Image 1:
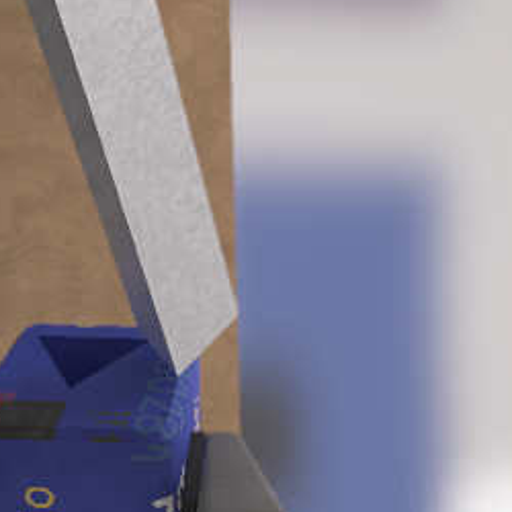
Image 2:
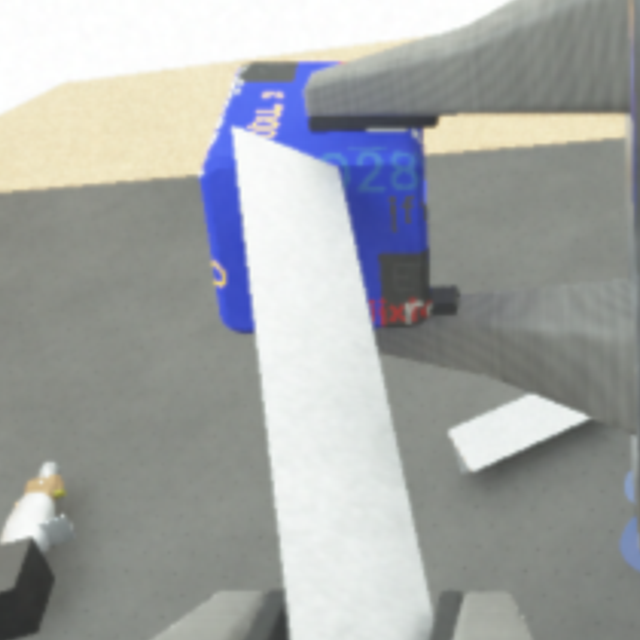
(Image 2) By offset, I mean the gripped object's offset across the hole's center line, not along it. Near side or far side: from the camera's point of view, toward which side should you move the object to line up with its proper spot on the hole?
Far side
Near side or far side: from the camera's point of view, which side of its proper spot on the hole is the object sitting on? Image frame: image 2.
Near side
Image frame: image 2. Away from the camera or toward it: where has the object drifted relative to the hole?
Toward it
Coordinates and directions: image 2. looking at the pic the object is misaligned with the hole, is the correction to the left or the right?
to the right
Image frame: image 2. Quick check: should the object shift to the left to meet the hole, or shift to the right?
It should shift to the right.
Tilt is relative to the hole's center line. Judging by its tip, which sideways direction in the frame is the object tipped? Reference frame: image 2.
Left
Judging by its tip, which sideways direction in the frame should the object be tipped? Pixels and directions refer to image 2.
Right
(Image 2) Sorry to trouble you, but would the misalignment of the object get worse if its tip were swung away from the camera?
No
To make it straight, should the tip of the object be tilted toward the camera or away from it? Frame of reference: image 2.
The tip should be tilted 9° away from the camera.
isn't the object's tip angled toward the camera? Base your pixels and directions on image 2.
yes
